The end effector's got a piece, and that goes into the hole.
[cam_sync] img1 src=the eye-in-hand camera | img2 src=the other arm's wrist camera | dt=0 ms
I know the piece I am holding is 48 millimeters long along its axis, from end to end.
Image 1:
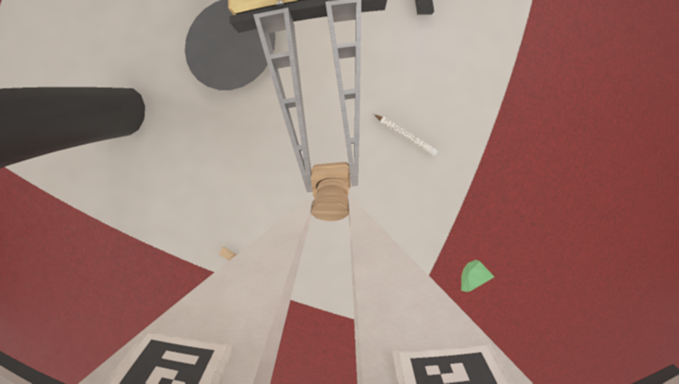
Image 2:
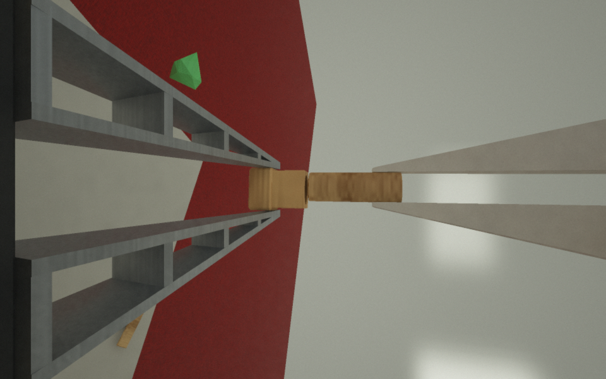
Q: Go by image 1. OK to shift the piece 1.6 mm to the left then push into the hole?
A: Not yet. Roll the piece 6 deg anticlockwise, as seen from its rear end. Then make that move, and guide it straight in.
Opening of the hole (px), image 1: [330, 185]
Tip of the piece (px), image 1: [332, 185]
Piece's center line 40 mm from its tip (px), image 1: [330, 206]
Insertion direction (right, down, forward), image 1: [0.01, -0.25, 0.97]
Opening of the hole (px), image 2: [306, 189]
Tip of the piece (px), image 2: [309, 186]
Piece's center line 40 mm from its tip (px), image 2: [385, 187]
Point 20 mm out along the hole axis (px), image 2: [343, 190]
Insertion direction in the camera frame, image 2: [-0.98, -0.01, 0.20]
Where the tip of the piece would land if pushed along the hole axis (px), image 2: [306, 186]
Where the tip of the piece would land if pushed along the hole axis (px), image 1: [332, 184]

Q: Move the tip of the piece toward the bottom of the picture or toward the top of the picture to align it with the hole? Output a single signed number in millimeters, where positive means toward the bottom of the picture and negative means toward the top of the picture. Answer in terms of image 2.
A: 1.7
